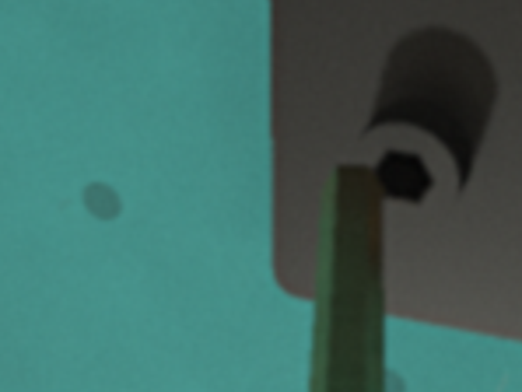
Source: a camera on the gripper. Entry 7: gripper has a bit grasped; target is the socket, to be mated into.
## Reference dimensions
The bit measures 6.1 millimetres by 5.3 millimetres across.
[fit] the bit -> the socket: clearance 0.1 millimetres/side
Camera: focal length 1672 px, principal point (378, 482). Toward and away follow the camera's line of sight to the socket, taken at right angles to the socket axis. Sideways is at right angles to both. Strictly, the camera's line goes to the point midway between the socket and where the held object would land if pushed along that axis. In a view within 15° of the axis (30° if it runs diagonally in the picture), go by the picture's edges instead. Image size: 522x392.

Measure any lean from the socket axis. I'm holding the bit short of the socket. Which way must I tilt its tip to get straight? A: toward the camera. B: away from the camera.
A

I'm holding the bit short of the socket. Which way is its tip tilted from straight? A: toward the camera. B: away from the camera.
B

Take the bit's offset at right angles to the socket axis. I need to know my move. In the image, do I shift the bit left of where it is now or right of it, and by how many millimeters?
Right of it, 4 mm

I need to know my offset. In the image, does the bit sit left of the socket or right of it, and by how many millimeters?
Left of it, 4 mm

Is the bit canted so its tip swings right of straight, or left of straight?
Left

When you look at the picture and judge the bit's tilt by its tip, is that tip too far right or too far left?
The tip is too far left.
